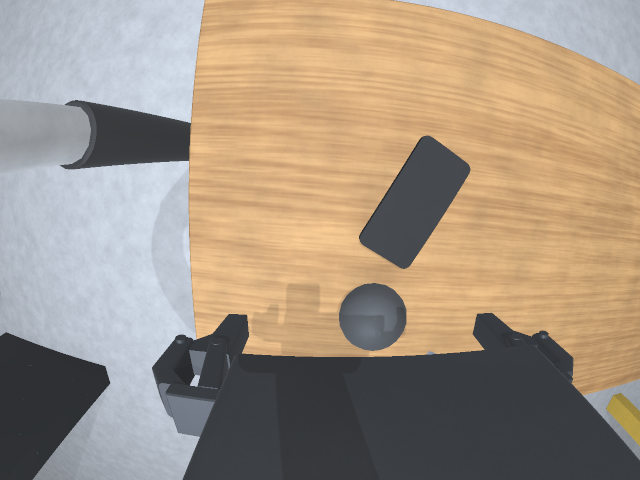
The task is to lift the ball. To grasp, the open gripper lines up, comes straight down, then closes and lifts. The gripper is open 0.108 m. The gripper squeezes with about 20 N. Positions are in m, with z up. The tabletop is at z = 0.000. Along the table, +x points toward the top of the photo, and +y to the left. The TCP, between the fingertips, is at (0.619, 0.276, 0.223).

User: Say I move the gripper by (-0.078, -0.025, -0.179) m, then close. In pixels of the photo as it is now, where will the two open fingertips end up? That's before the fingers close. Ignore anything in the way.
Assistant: (314, 309) and (416, 308)

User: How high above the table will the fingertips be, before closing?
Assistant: 0.044 m

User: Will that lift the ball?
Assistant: Yes

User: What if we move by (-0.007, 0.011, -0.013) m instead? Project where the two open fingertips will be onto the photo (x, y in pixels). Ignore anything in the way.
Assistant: (233, 324) and (443, 326)

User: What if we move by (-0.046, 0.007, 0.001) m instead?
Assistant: (244, 400) and (446, 398)

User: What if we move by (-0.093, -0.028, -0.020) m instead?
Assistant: (313, 434) and (470, 424)

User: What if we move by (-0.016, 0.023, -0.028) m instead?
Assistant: (222, 324) and (413, 328)

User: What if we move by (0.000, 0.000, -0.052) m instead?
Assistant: (267, 284) and (442, 285)

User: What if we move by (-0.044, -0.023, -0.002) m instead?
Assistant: (300, 397) and (492, 386)

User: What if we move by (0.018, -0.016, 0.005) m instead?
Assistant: (279, 296) and (513, 293)

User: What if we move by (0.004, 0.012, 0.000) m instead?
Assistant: (222, 317) and (453, 319)
